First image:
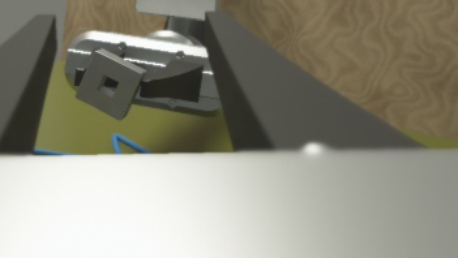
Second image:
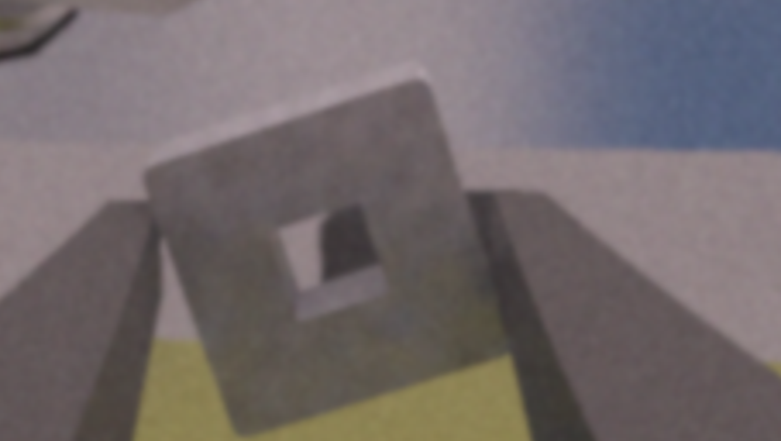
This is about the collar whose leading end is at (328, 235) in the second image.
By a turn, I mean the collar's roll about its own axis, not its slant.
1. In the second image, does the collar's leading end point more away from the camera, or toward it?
away

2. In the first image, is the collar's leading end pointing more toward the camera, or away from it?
toward

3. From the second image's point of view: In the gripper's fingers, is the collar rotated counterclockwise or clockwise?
counterclockwise
